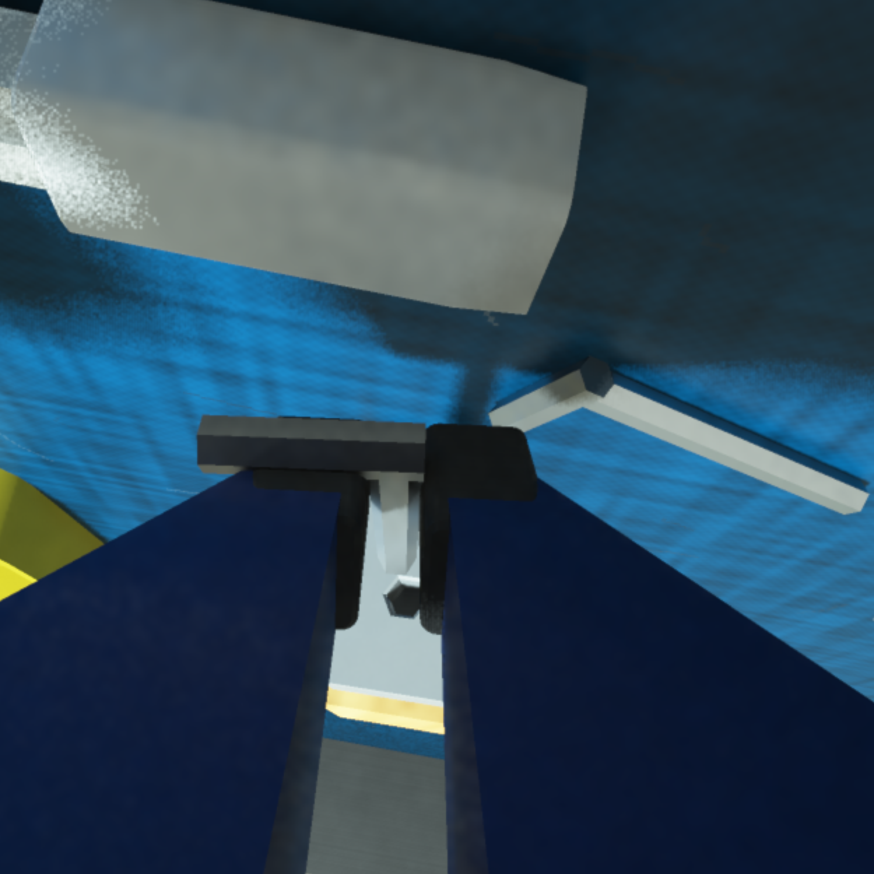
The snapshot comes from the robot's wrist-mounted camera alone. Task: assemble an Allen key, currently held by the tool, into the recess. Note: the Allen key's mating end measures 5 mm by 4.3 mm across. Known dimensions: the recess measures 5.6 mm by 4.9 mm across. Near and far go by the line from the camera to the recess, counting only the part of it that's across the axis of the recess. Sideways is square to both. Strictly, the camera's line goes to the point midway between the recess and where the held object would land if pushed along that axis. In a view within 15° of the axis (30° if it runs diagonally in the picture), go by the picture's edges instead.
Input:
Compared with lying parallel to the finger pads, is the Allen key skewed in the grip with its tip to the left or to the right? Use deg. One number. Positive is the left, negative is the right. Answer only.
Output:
-1
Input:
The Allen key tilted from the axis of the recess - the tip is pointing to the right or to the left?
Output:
left
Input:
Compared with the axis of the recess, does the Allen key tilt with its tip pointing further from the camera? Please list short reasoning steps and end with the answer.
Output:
Tip at (397,558)
30 mm back along its center line: (395,499)
If it were straight, that would be at (356,479)
The difference has a component of 35.1 px nearer to the camera
At about 9.31 px/mm, that's 35.1 / 9.31 = 3.8 mm
Its back end leans asin(3.8 / 30) = 7° that way, so its tip points further from the camera
Final answer: yes
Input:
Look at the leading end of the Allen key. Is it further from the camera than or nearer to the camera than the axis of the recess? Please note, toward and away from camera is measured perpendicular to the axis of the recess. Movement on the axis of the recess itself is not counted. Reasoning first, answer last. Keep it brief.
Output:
Tip at (397,558), recess at (405,597)
Gap along the axis ≈ 8.8 mm
Pushed straight in, it lands at (405,575)
Its miss has a component of 19.3 px further from the camera
Scale that way ≈ 7.05 px/mm
Offset = 19.3 / 7.05 = 2.7 mm
Final answer: further
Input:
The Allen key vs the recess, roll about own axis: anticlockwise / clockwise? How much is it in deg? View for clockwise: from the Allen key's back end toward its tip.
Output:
7° anticlockwise
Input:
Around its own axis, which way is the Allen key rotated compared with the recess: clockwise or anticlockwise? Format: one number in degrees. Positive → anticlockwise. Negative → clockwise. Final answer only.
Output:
7
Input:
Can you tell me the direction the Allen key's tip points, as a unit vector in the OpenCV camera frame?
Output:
[-0.01, 0.29, 0.96]
